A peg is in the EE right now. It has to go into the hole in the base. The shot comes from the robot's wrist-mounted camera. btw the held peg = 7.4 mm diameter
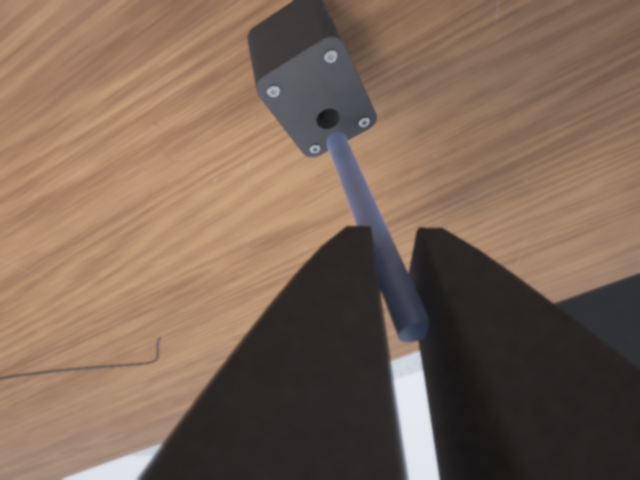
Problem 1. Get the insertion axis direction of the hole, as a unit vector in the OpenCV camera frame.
[-0.22, -0.80, 0.56]
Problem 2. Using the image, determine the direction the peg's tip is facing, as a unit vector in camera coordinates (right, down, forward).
[-0.19, -0.69, 0.70]
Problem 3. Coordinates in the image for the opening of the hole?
[328, 119]
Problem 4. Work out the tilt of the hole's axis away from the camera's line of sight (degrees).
38°
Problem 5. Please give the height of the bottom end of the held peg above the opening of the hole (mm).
14.0 mm
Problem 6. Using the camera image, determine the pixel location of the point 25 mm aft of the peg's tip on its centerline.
[353, 183]
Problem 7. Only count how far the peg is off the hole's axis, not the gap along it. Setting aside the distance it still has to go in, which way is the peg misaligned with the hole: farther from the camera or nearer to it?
Nearer
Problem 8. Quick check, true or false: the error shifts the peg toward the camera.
True
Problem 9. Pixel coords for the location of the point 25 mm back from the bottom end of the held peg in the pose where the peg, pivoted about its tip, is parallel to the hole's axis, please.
[354, 193]
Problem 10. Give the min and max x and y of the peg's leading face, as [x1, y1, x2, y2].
[326, 132, 346, 151]
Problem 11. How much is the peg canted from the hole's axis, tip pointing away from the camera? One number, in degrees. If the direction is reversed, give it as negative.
10
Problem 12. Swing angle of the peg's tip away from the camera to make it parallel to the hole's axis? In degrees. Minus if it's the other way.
-10
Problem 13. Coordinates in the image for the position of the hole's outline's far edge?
[331, 128]
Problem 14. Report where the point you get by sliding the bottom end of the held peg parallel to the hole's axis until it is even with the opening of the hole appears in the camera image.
[327, 117]
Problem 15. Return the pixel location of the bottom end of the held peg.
[336, 141]
